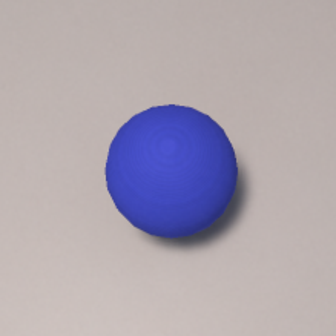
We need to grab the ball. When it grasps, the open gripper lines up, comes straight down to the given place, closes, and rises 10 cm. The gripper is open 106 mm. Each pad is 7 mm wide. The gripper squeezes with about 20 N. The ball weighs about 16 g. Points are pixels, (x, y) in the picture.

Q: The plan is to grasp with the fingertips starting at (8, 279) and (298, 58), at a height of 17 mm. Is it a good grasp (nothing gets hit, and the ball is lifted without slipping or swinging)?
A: Yes
